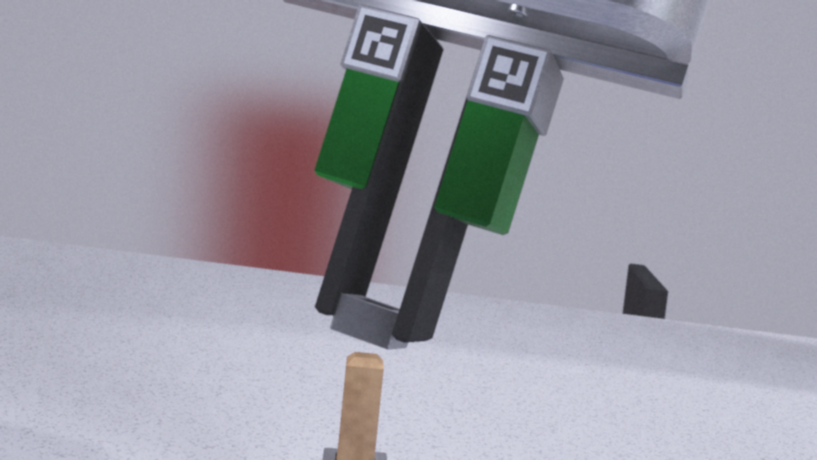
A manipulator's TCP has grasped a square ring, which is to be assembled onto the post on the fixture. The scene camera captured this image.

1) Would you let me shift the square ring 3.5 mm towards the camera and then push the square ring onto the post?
Not yet. Tilt the square ring's top 11.7° left and 5.6° towards the camera, pivoting on its leading end. Turn it 20.4° counterclockwise, as seen from its top. Then make that move, and slide it straight on.
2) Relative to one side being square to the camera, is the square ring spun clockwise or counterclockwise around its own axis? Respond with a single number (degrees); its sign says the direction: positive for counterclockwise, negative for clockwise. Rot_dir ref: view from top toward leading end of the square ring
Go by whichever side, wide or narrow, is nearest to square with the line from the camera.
-17.3
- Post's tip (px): (365, 355)
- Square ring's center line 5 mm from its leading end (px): (374, 320)
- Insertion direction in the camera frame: [-0.10, 0.99, 0.09]
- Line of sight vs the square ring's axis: 83.3°
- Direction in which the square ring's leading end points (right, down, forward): [-0.30, 0.95, -0.02]
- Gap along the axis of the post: 3.5 mm
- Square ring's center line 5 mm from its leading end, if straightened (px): (370, 320)
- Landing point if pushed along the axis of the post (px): (367, 352)
